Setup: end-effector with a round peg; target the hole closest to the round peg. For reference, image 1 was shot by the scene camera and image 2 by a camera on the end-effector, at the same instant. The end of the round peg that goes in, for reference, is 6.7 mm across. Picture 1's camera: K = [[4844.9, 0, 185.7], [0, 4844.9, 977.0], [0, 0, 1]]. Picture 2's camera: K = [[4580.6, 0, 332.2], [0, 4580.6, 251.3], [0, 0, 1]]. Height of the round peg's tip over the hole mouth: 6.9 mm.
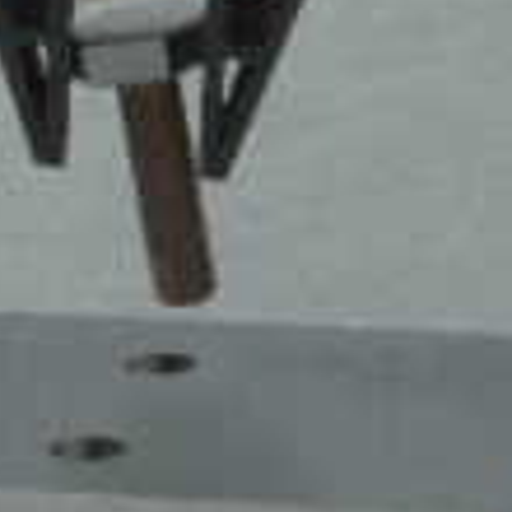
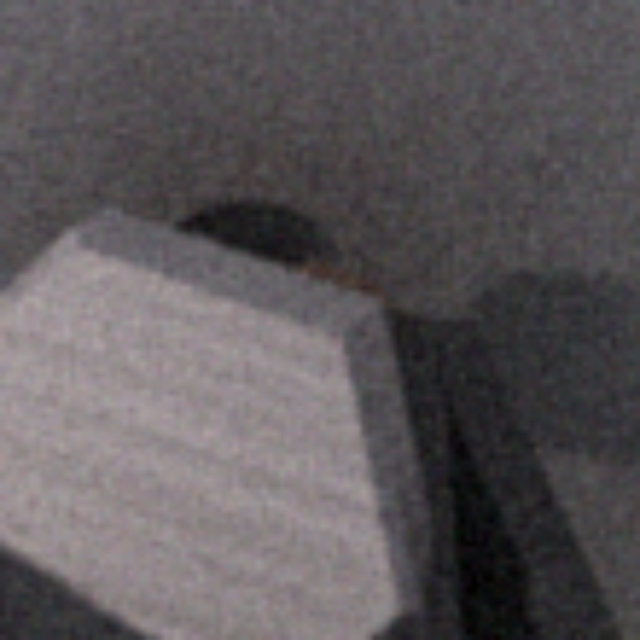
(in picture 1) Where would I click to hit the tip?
(187, 300)
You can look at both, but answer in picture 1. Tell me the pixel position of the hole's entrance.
(160, 364)
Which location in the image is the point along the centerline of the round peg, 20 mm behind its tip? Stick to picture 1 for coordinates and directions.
(154, 116)
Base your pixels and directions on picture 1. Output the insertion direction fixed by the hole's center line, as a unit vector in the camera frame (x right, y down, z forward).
[0.03, 0.91, 0.41]
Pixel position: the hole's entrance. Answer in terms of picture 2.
(247, 307)
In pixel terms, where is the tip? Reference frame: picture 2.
(323, 355)
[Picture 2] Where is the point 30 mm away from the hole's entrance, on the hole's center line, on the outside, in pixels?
(200, 476)
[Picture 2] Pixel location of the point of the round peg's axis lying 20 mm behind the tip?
(208, 456)
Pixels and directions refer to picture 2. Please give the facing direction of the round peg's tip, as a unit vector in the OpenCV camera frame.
[0.17, -0.13, 0.98]
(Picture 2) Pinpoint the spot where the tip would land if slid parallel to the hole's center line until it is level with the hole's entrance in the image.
(329, 321)
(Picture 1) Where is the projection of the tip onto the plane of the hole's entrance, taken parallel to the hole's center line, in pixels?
(189, 364)
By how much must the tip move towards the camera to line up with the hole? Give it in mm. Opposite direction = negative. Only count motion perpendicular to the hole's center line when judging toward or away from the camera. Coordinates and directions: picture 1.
0
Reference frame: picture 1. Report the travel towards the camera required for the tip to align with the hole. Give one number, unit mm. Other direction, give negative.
0
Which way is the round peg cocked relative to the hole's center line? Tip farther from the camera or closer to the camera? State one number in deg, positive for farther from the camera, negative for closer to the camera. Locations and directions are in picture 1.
-1
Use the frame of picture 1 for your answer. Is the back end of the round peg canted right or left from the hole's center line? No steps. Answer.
left
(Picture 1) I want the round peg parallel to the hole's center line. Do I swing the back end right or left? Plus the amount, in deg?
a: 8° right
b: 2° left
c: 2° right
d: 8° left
a
